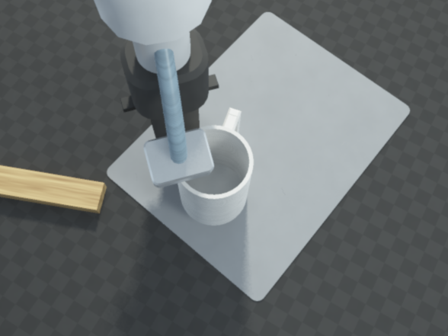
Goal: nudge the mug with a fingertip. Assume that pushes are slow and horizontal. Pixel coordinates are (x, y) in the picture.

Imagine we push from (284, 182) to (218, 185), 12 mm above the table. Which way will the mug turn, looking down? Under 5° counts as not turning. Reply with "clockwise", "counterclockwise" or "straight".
straight
